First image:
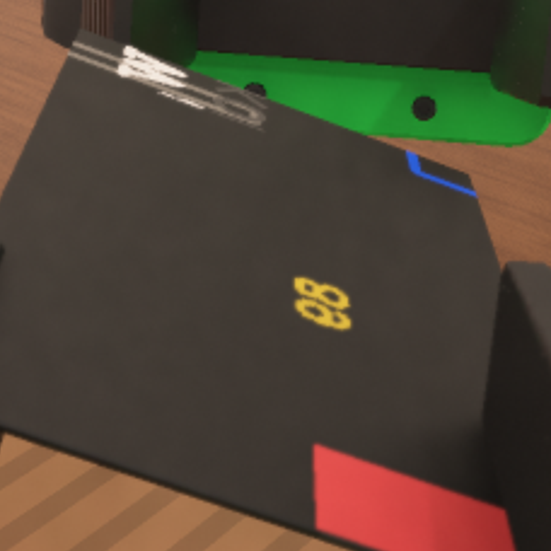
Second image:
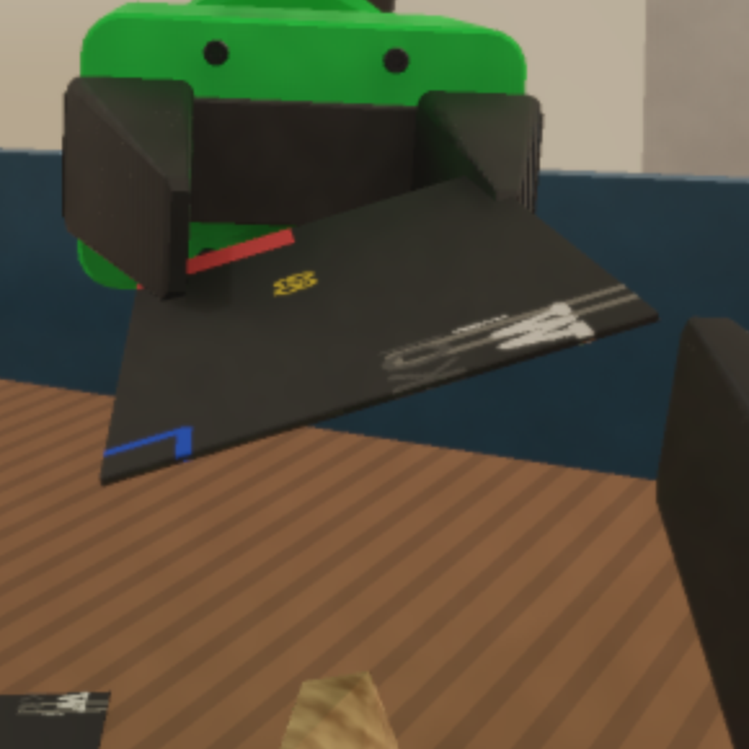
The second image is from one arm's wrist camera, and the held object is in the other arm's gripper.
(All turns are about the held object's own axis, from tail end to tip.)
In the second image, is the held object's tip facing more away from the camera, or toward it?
Toward

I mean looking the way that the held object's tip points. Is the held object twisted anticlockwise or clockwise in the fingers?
Clockwise

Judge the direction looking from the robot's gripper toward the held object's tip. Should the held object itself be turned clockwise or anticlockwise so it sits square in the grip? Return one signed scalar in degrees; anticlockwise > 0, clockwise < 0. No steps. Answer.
+19.4

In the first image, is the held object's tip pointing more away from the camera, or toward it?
Away
